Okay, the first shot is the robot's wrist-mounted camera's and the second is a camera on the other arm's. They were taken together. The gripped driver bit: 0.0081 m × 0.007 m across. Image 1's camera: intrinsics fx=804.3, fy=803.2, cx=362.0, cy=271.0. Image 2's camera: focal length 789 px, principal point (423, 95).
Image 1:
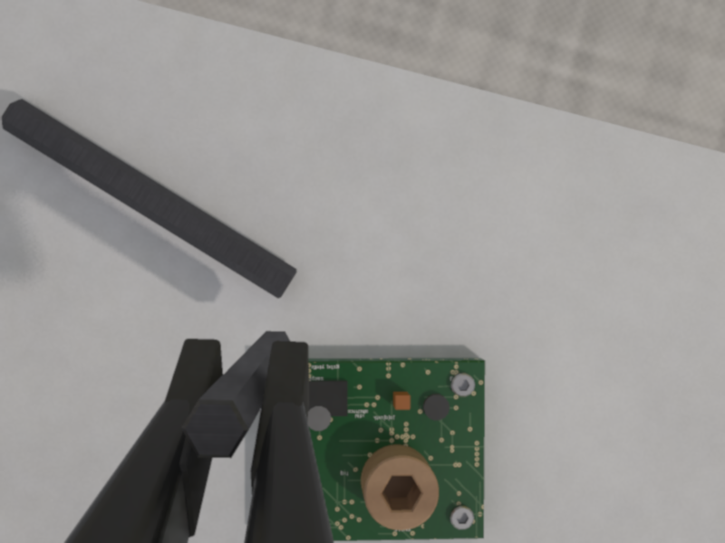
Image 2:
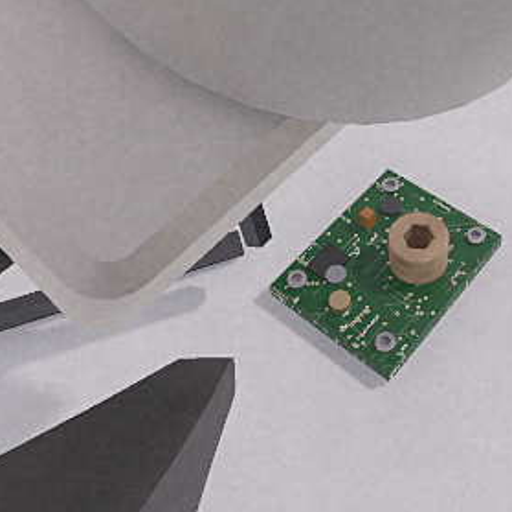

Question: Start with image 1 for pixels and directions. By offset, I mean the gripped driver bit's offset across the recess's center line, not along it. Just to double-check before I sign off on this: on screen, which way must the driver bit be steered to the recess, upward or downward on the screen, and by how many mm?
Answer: Downward, 32.5 mm
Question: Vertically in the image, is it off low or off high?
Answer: High
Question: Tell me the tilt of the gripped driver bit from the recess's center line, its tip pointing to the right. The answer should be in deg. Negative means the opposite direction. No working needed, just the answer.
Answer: 3
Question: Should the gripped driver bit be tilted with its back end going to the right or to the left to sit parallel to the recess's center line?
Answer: right
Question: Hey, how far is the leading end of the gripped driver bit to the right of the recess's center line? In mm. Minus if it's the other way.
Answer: -27.2
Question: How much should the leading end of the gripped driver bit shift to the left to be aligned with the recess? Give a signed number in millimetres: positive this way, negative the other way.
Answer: -27.2
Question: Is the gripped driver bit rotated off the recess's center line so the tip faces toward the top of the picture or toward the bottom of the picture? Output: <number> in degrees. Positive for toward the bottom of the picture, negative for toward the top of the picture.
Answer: -1
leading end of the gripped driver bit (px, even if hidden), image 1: (275, 347)
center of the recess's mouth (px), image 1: (401, 493)
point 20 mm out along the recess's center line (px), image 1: (413, 523)
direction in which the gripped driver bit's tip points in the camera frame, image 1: [-0.01, -0.04, 1.00]
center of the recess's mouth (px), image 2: (418, 235)
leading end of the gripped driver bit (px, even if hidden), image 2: (257, 236)
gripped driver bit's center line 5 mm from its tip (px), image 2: (254, 226)
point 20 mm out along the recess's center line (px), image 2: (417, 188)
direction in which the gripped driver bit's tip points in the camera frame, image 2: [0.02, 0.67, 0.74]
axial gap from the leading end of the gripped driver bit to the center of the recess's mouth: 3.4 mm
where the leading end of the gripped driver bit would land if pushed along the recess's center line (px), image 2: (259, 243)
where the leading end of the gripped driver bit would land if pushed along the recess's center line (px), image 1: (276, 345)
